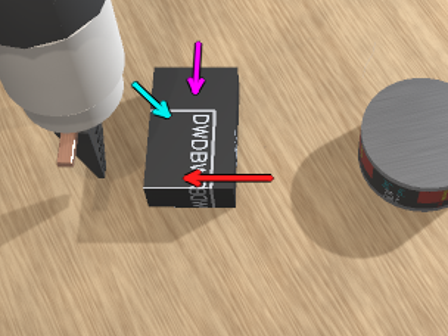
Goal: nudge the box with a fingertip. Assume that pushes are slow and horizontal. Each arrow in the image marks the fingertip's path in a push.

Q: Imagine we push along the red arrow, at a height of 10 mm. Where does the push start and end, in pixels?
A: From [270, 178] to [186, 178]

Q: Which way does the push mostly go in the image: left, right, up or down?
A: left

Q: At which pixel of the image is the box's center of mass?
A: [194, 136]

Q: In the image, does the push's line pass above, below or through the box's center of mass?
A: Below it

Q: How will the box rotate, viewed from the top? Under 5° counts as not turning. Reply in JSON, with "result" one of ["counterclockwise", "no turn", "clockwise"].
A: {"result": "clockwise"}
